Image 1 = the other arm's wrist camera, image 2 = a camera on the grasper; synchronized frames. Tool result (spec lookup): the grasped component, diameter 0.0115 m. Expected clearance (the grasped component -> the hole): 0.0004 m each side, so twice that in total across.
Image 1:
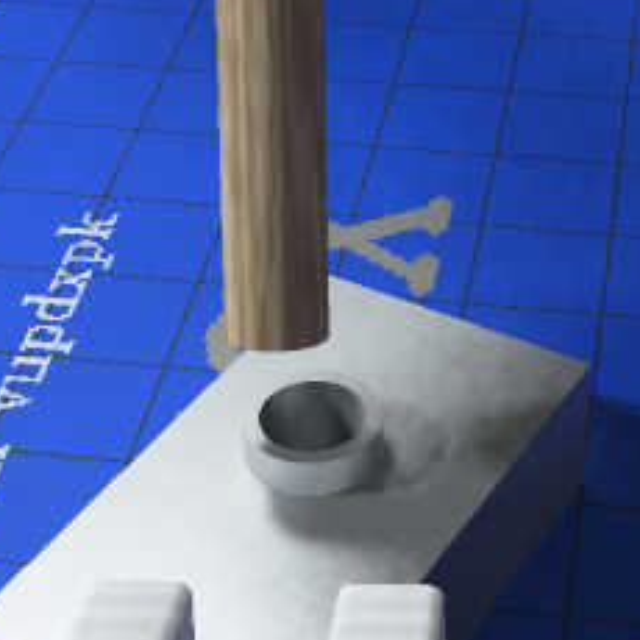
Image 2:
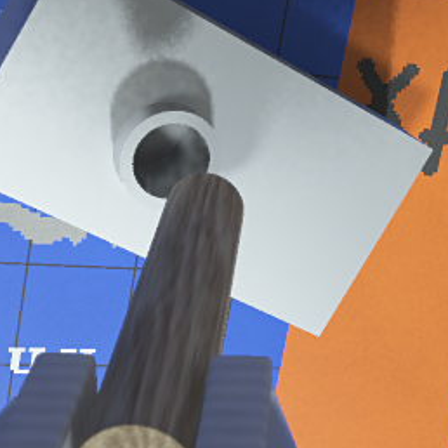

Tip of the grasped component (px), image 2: (204, 209)
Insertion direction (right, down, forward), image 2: [-0.31, -0.29, 0.90]
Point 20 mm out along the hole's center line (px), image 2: (208, 207)
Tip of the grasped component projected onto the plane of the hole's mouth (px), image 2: (181, 180)
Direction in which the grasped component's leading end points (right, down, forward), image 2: [0.06, -0.29, 0.96]
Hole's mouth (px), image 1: (312, 415)
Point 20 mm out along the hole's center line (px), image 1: (305, 275)
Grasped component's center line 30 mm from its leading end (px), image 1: (271, 66)
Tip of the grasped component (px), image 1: (277, 336)

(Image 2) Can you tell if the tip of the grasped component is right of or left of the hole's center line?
Right

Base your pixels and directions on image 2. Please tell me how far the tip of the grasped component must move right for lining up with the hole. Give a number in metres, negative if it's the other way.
-0.0015

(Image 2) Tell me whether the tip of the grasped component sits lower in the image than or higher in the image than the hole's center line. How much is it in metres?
Lower, 0.0033 m

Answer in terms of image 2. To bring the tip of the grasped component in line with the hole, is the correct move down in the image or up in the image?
Up
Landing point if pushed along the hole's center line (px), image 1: (283, 425)
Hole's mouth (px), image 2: (171, 161)
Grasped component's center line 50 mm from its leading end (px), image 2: (161, 379)

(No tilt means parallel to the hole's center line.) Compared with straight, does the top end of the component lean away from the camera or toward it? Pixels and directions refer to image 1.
away

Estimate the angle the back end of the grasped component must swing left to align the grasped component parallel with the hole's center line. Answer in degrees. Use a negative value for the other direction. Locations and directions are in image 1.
2
